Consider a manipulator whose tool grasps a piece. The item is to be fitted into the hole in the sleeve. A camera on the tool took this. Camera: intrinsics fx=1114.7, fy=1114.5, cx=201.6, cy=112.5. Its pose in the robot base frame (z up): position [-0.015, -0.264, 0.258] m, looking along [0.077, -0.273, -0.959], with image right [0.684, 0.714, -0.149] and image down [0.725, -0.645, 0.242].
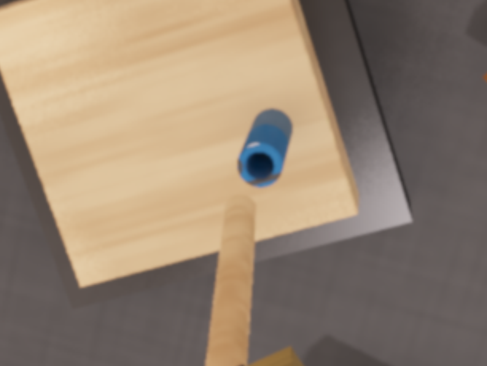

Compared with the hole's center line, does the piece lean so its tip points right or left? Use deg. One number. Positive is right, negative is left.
-6

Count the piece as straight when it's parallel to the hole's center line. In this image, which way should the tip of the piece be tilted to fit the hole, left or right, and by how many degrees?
Right, 6 degrees

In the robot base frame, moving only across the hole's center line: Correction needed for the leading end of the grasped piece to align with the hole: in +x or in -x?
+x

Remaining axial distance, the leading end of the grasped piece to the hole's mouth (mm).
26.1 mm

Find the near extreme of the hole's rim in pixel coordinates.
(264, 153)

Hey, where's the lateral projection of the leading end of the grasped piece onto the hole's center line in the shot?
(244, 210)

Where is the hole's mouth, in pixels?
(259, 166)

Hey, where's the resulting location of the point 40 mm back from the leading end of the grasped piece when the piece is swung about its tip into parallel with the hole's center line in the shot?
(205, 306)

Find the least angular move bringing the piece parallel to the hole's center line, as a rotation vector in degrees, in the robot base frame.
[-2, -9, 0]

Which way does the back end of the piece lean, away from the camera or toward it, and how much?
Away from the camera, 6 degrees.

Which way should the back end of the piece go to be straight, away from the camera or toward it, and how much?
Toward the camera, 6 degrees.

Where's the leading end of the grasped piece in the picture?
(240, 208)

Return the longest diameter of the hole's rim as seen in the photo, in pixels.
29 px

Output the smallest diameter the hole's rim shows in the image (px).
27 px

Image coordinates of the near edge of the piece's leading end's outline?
(245, 195)

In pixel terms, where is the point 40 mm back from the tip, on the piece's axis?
(228, 344)

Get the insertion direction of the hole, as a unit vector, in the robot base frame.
[0.00, 0.00, -1.00]

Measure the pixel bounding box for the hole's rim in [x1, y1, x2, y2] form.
[245, 152, 273, 179]

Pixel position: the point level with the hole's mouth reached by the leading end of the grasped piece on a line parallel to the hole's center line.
(256, 164)
